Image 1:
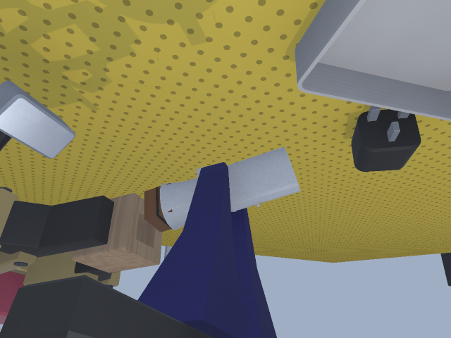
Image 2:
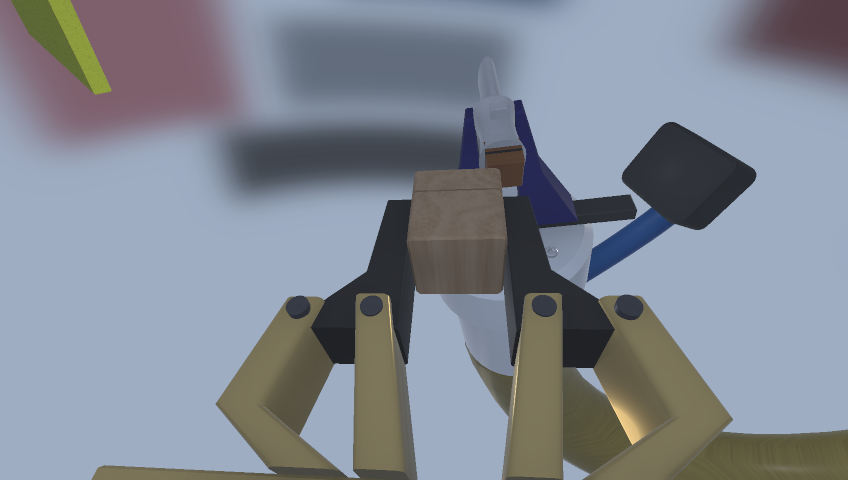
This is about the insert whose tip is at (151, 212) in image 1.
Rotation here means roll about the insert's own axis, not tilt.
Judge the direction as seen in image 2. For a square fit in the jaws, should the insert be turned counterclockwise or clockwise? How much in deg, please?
Counterclockwise, 5°
